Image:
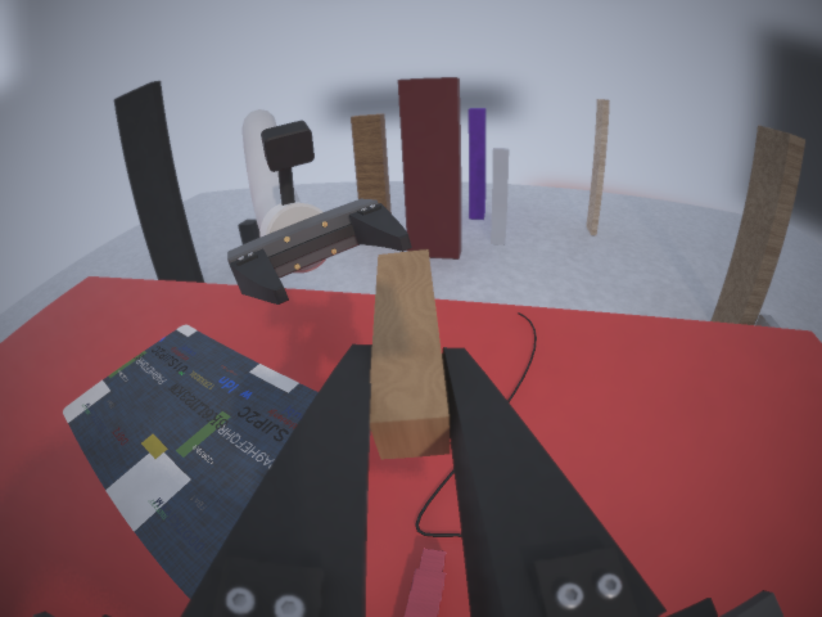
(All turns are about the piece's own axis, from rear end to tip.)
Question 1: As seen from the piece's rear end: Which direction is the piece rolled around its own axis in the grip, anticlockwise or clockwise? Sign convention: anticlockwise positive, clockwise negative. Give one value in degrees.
10
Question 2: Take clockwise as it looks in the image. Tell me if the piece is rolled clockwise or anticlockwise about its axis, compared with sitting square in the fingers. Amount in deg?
10° anticlockwise
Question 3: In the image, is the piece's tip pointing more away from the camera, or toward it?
Away
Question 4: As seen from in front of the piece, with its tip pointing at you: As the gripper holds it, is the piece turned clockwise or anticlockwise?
Clockwise
